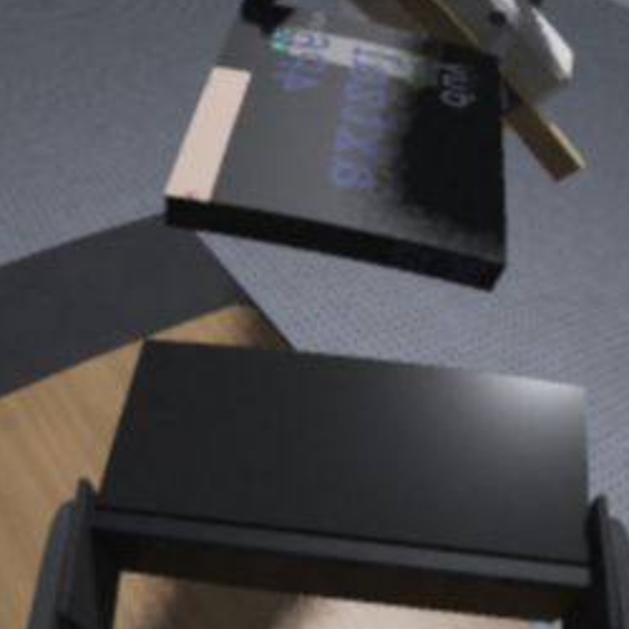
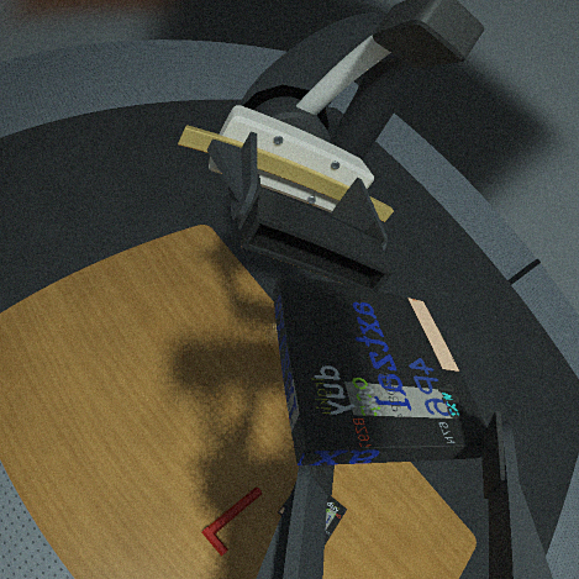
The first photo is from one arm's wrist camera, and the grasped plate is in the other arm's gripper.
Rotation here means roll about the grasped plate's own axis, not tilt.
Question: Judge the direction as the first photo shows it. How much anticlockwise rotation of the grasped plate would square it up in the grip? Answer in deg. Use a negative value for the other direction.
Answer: -29
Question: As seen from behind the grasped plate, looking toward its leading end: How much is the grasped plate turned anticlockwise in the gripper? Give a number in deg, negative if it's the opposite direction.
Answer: -29
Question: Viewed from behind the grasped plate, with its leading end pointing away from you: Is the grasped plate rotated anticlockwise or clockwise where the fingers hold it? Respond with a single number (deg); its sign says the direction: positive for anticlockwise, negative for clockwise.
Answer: -29
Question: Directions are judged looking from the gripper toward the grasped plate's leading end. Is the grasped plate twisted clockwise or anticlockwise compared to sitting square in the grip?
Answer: clockwise
